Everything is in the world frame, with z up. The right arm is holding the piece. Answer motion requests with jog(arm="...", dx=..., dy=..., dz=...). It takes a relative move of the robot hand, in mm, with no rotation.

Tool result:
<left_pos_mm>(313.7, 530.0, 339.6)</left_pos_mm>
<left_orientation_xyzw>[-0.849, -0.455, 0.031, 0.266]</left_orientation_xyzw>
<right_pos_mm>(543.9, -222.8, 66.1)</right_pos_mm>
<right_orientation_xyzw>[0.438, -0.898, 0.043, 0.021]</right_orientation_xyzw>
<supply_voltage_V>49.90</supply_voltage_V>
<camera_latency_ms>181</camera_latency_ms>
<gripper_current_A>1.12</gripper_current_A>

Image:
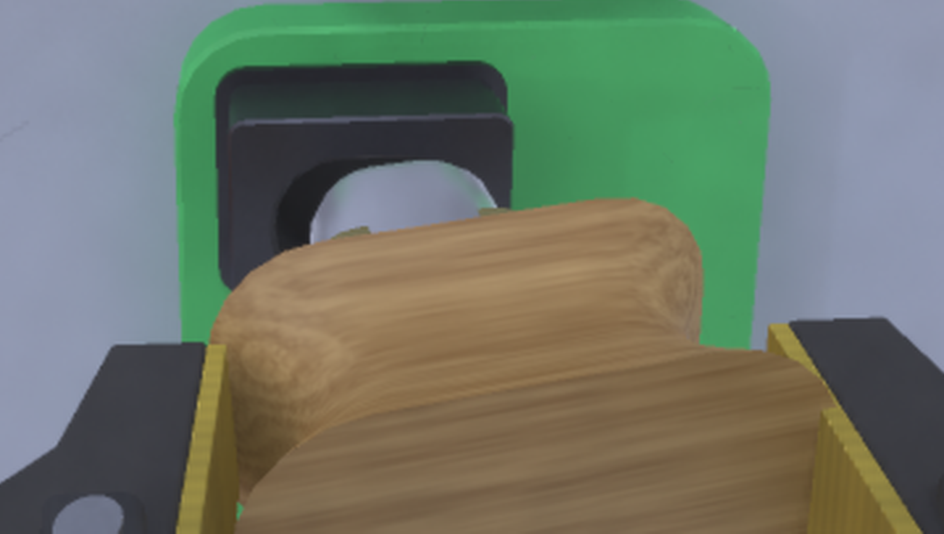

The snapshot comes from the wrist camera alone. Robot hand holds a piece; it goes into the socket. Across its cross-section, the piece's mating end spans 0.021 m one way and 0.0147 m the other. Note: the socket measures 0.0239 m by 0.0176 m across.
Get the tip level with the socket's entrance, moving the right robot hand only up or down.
jog(arm="right", dx=0.0, dy=0.0, dz=-10.1)
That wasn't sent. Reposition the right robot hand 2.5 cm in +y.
jog(arm="right", dx=0.0, dy=25.0, dz=0.0)
